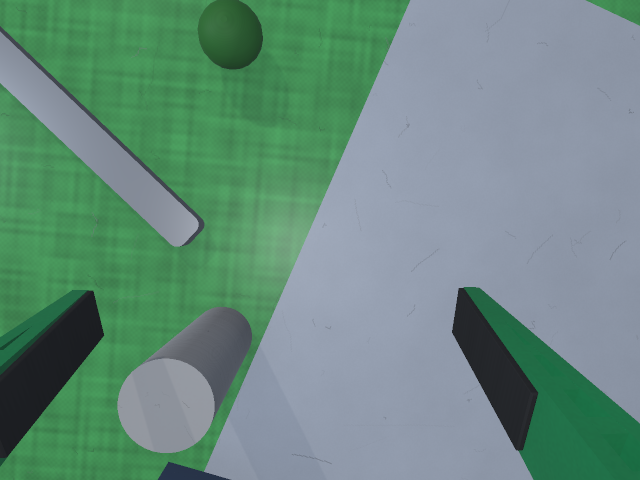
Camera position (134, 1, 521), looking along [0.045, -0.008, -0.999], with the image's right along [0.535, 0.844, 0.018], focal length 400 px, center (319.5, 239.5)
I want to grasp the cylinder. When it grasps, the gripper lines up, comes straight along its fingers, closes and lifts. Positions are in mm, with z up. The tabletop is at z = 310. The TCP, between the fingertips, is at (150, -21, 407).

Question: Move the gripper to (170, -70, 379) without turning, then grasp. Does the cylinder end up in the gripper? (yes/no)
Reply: yes

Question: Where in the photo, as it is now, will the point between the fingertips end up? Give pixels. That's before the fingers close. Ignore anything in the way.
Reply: (200, 414)

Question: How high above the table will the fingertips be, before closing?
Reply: 69 mm
